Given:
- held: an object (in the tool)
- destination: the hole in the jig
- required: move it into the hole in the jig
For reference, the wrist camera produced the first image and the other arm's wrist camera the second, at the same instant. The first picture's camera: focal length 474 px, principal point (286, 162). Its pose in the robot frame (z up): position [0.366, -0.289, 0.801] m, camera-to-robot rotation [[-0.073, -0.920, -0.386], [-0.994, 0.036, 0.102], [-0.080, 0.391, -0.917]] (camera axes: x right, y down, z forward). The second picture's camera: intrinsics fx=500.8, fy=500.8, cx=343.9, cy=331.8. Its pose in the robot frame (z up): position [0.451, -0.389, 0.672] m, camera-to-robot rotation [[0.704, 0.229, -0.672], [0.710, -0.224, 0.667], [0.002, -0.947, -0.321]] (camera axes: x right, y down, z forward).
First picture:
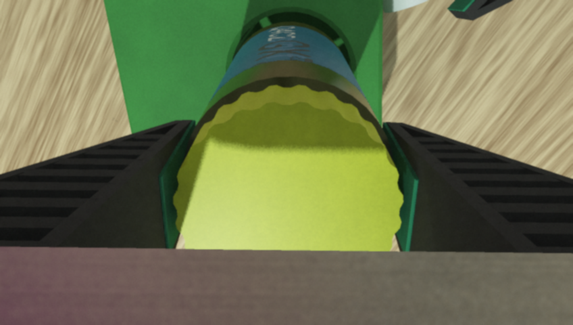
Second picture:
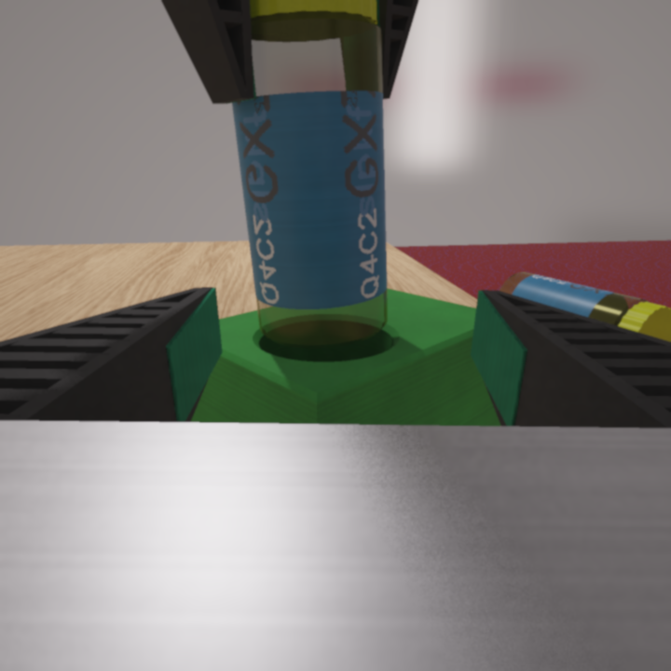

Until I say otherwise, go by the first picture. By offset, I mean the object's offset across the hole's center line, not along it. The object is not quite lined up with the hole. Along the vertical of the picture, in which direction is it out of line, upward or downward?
Downward
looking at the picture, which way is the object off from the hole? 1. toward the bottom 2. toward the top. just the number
1
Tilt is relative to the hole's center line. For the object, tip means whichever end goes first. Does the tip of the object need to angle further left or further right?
Further right
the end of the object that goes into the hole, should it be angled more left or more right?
right
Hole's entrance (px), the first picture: (290, 75)
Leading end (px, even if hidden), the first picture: (289, 81)
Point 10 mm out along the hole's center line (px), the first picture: (288, 81)
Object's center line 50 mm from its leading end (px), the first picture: (289, 121)
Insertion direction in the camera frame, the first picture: [0.08, -0.39, 0.92]
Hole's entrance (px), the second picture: (326, 334)
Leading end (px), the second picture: (324, 325)
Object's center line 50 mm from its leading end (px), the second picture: (313, 182)
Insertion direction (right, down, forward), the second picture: [0.00, 0.95, 0.32]
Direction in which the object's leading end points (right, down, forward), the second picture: [0.05, 0.93, 0.36]
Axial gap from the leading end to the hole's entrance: 3.0 mm
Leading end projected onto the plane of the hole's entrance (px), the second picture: (324, 333)
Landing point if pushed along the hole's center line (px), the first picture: (289, 79)
